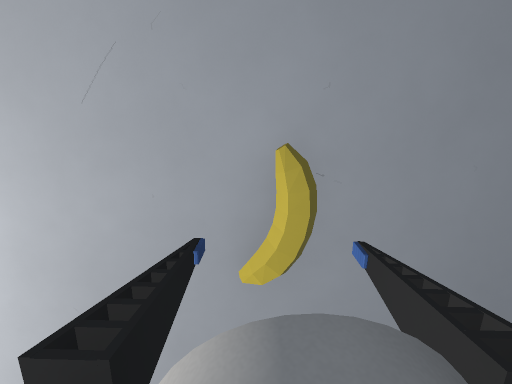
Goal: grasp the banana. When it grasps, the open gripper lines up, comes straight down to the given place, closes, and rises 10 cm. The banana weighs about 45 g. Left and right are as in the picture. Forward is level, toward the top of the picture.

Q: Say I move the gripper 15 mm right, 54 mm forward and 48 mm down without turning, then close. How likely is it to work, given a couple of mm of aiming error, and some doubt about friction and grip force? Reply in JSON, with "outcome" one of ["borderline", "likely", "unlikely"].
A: {"outcome": "unlikely"}

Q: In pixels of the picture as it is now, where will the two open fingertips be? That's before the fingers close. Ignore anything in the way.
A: (238, 136) and (357, 138)

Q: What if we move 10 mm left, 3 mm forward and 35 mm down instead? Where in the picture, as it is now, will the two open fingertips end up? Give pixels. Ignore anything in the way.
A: (200, 216) and (318, 219)

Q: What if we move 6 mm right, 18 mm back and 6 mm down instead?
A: (220, 268) and (357, 271)
